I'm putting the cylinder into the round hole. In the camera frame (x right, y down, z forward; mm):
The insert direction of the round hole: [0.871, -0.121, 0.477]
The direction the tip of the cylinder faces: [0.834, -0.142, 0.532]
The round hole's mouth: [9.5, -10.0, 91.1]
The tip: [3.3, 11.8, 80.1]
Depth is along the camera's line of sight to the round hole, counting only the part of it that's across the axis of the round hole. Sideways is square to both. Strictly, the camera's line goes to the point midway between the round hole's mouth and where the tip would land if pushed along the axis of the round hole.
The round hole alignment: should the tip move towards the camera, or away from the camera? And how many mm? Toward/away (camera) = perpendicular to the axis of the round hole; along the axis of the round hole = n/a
away, 5 mm
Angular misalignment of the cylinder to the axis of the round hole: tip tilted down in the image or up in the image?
up
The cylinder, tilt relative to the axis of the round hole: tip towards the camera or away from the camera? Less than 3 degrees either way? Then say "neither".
away
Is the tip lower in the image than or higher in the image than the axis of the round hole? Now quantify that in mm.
lower, 21 mm
